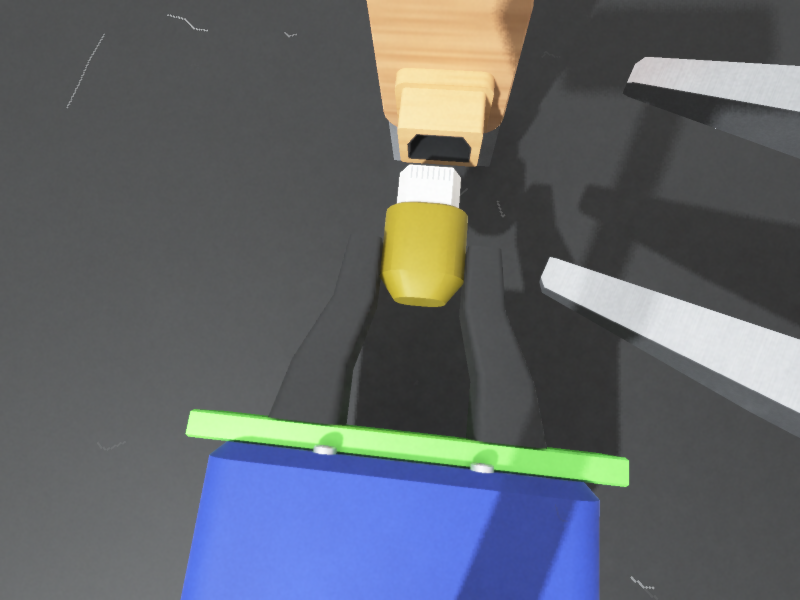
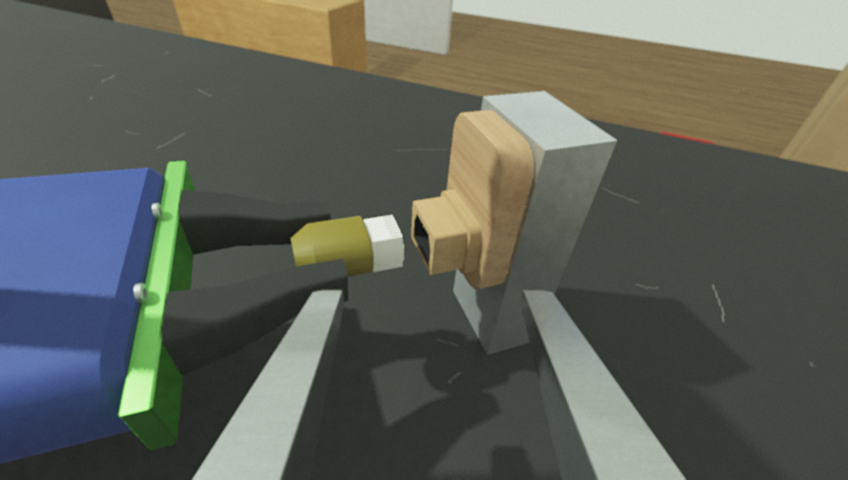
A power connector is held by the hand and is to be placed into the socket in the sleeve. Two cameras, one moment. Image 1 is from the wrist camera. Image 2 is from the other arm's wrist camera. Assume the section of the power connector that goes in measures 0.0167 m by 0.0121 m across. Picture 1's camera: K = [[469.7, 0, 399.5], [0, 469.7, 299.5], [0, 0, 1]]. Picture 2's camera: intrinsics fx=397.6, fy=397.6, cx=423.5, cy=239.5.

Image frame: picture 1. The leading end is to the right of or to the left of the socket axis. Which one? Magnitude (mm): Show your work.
Leading end at (430, 176), socket at (439, 148)
Gap along the axis ≈ 9.0 mm
Pushed straight in, it lands at (433, 147)
Its miss has a component of 5.9 px left
Scale that way ≈ 3.57 px/mm
Offset = 5.9 / 3.57 = 1.7 mm
Answer: left, 1.7 mm
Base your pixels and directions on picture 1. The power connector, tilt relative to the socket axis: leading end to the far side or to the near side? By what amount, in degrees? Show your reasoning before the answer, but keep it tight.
If it were straight, the power connector would be seen about 63° from end-on
It's seen about 62° from end-on
Its tail end leans 63 - 62 = 1° to the near side, so its leading end points to the far side
Answer: far side, 1°
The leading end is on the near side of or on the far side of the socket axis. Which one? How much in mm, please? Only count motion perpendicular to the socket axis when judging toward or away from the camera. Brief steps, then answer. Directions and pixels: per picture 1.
Picture 1: leading end at (430, 176), socket at (439, 148)
Picture 2: leading end at (396, 238), socket at (421, 237)
Let g be the gap along the axis, d the offset away from picture 1's camera, and s the offset to the right in picture 1
s ≈ -1.7 mm
In picture 1 it looks 7.6 mm out along the axis: 0.87 g + 0.5 d = 7.6
In picture 2 it looks -1.5 mm across the axis (down is positive): 0.71 d + 0.7 s = -1.5
Solving: g = 9.0 mm, d = -0.4 mm
Answer: near side, 0.4 mm
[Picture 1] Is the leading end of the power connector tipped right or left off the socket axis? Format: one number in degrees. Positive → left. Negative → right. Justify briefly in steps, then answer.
Leading end at (430, 176)
30 mm back along its center line: (421, 281)
If it were straight, that would be at (419, 281)
The difference has a component of 1.4 px right
At about 3.81 px/mm, that's 1.4 / 3.81 = 0.4 mm
Its tail end leans asin(0.4 / 30) = 1° that way, so its leading end points left
Answer: 1
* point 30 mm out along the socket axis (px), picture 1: (429, 250)
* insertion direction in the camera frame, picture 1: [0.11, -0.97, 0.20]
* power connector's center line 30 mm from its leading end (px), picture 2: (311, 253)
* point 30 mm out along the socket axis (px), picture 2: (339, 253)
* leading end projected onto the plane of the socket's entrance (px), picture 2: (420, 233)
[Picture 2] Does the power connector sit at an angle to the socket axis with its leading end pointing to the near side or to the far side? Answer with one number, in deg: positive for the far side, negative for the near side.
1
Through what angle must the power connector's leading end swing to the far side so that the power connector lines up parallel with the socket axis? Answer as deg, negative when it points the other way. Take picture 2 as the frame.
-1
